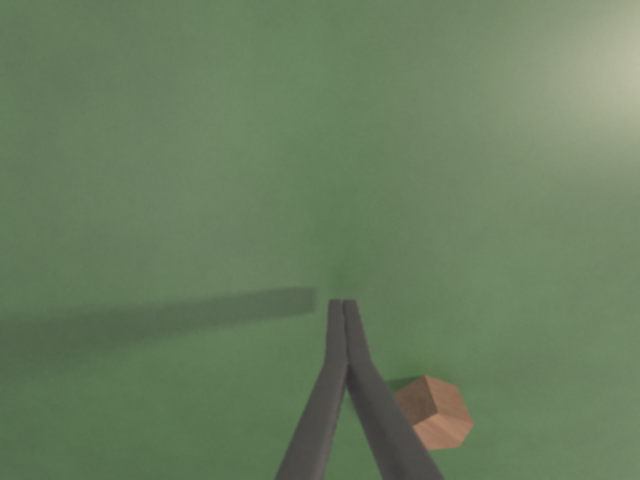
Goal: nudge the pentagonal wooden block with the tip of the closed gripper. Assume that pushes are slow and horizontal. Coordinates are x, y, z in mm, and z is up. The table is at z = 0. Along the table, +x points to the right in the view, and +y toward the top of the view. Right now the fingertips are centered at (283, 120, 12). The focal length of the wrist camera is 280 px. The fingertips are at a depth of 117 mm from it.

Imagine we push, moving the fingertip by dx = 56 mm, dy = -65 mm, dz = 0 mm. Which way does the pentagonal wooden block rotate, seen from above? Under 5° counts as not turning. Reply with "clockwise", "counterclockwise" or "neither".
clockwise

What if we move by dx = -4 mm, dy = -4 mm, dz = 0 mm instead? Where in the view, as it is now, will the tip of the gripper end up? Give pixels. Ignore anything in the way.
(332, 320)

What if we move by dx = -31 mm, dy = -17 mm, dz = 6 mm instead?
(268, 354)
